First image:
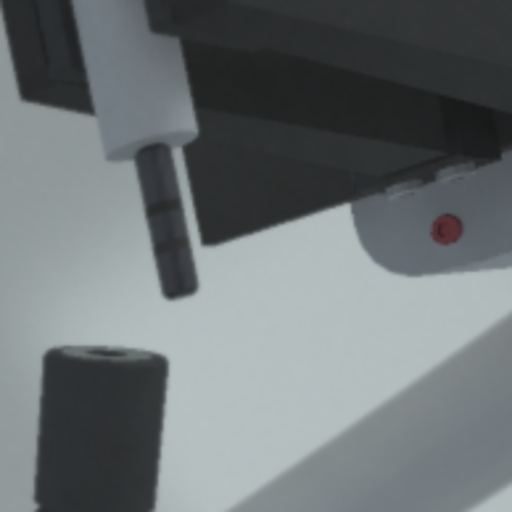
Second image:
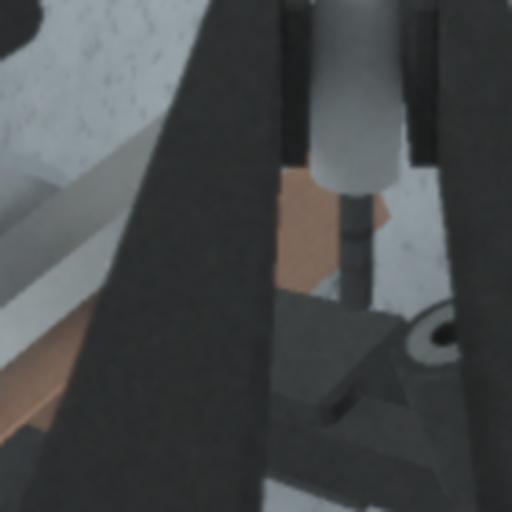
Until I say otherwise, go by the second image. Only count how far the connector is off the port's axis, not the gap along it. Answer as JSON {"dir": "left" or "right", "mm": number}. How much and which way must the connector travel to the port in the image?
{"dir": "right", "mm": 8}
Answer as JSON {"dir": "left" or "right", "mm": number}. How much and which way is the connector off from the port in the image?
{"dir": "left", "mm": 8}
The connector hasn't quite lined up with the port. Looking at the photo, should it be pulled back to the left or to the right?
It should be pulled back to the right.
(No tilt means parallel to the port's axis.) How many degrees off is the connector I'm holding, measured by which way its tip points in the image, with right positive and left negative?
-19.4°
